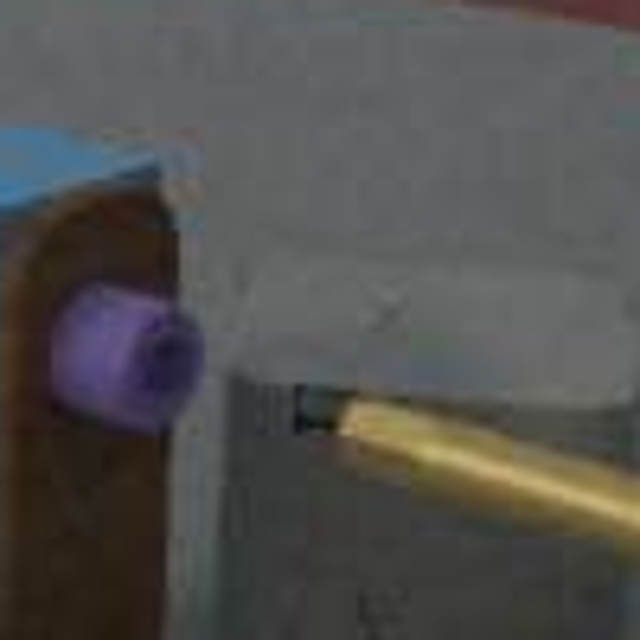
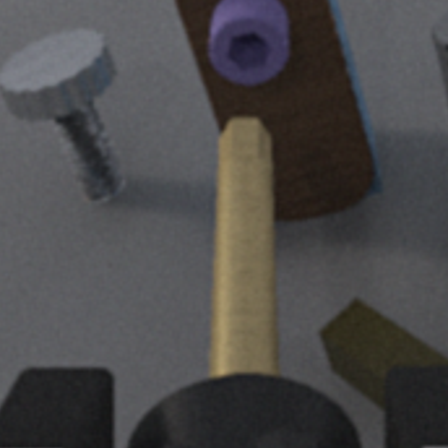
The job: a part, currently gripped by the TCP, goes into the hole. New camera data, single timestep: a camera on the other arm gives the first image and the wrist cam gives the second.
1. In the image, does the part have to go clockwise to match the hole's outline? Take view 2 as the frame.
No.

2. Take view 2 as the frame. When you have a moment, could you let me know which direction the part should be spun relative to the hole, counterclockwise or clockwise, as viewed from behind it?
Counterclockwise
